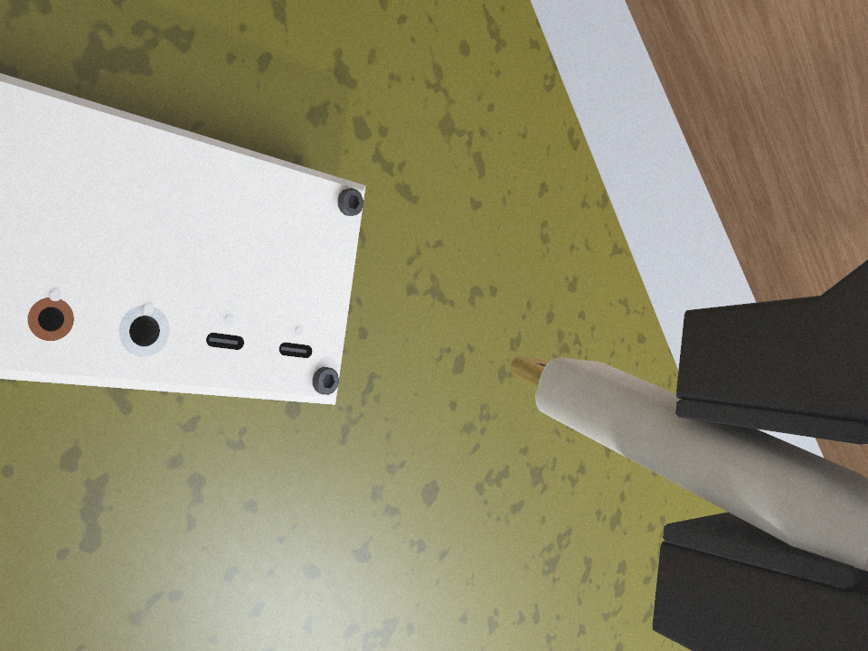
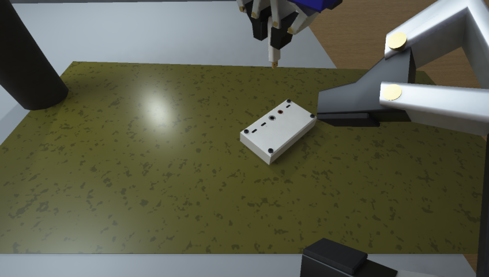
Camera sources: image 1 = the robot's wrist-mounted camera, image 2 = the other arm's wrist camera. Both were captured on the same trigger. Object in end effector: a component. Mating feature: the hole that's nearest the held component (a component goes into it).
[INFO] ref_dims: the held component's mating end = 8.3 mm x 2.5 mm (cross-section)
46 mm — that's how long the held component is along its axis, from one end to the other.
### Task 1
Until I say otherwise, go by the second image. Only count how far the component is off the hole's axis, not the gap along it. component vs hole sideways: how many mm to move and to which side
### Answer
3.0 mm, left
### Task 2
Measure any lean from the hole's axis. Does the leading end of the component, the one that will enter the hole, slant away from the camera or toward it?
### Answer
toward
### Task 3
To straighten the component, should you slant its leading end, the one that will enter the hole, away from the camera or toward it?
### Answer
away
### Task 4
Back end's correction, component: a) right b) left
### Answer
a
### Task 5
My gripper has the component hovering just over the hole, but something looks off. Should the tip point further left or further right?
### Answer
Further left.
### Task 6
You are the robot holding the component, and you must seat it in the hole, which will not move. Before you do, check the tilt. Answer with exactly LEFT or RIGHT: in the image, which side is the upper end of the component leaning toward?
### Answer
LEFT
